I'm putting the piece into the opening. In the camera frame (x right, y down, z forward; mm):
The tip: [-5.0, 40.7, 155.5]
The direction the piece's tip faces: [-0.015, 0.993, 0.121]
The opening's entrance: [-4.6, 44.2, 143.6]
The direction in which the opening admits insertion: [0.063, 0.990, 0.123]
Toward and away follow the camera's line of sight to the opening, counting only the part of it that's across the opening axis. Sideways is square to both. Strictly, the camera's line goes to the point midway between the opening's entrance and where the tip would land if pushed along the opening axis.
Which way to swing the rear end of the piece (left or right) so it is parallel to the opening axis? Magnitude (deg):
left, 5°

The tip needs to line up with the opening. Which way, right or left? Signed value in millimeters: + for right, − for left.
0

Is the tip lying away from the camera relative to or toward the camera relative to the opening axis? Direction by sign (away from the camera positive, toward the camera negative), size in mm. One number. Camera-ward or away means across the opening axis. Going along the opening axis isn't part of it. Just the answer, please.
12
